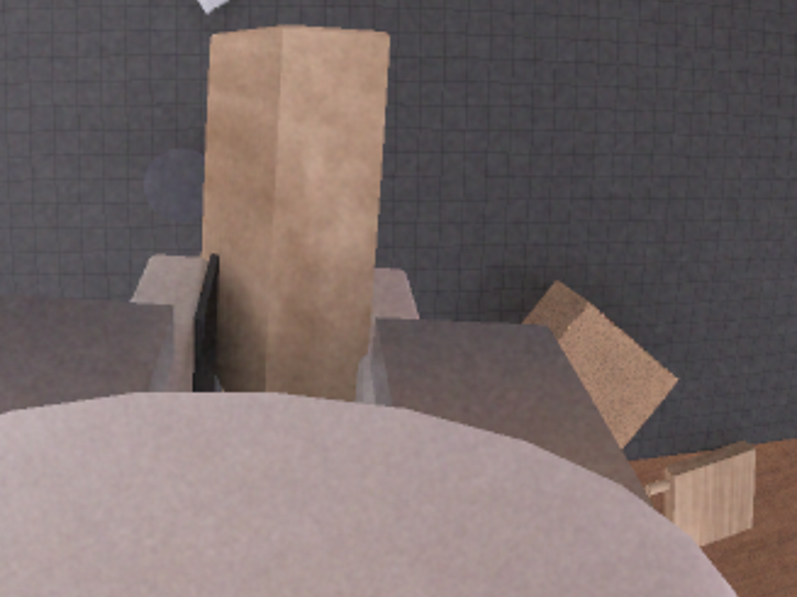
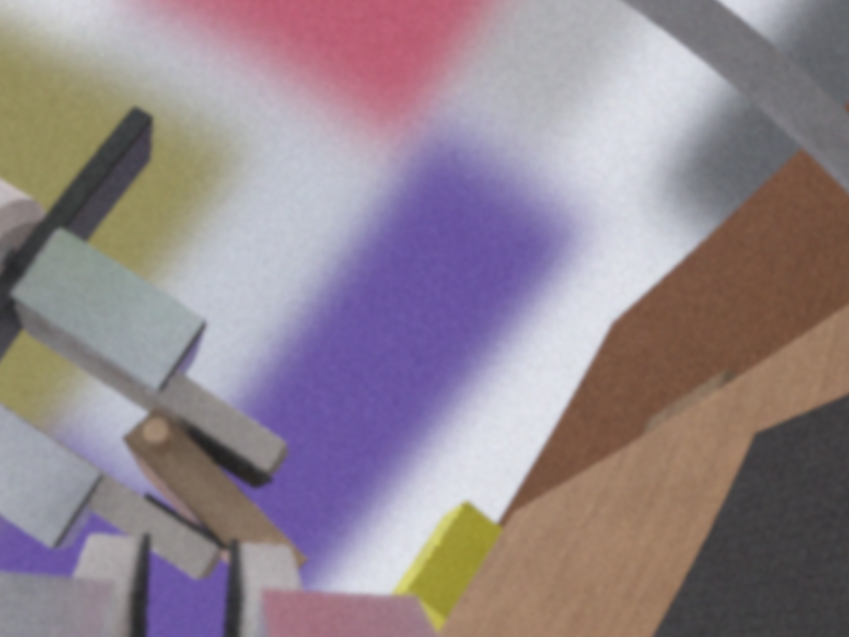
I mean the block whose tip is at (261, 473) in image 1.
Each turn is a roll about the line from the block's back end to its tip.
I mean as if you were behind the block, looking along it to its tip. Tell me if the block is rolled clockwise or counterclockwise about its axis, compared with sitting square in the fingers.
Counterclockwise
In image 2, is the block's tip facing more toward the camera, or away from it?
Toward
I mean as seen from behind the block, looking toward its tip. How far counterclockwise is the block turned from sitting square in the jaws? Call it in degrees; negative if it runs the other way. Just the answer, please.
13.7
